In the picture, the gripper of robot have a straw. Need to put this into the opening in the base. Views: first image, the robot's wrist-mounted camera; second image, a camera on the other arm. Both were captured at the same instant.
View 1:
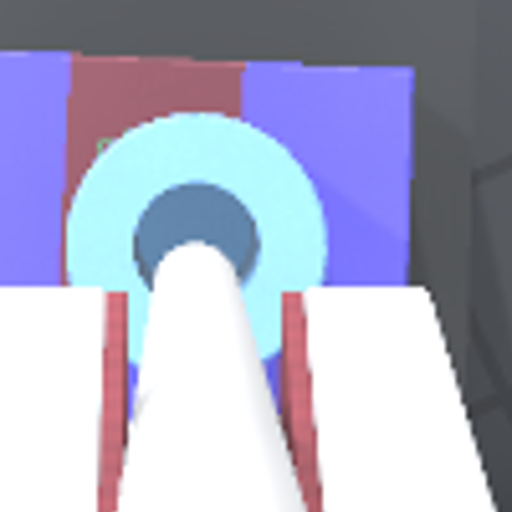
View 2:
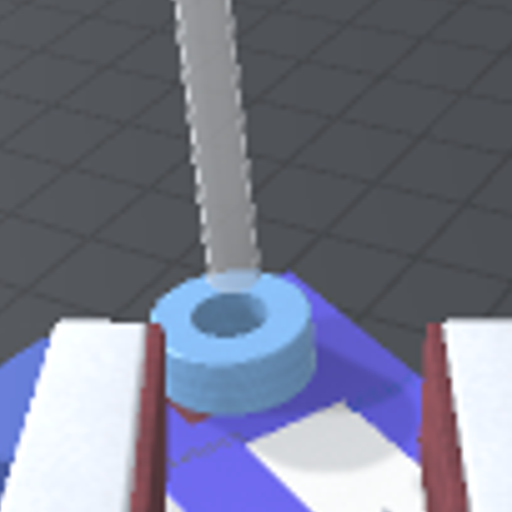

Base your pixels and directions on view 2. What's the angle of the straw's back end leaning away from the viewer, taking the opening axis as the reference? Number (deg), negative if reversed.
0
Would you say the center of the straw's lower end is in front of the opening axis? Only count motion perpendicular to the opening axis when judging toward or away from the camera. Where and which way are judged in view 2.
Yes
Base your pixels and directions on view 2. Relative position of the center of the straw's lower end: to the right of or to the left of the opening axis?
Right
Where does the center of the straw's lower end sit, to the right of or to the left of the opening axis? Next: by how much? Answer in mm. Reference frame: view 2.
1.4 mm right
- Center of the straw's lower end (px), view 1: [195, 286]
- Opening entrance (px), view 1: [196, 246]
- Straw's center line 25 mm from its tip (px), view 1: [197, 308]
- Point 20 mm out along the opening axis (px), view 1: [198, 258]
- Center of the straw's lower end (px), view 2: [234, 278]
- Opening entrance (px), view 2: [230, 314]
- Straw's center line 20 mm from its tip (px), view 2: [222, 172]
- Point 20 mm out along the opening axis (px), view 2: [217, 212]
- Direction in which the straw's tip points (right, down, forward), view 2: [0.09, 0.92, 0.39]
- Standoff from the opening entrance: 8.9 mm
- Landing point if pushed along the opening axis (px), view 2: [240, 323]
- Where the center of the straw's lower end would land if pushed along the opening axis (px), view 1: [194, 279]
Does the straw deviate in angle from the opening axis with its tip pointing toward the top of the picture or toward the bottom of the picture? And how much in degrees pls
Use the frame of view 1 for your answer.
0°
